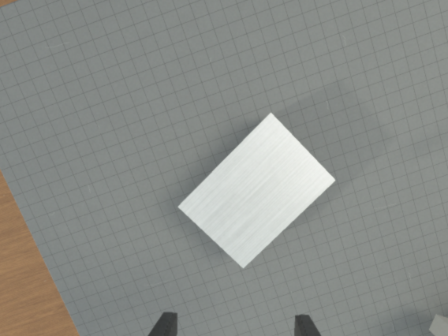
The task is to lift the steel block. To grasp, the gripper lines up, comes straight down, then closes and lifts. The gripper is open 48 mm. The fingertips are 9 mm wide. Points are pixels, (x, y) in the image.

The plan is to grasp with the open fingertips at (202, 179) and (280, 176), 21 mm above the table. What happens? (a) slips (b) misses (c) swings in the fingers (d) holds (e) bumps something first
e
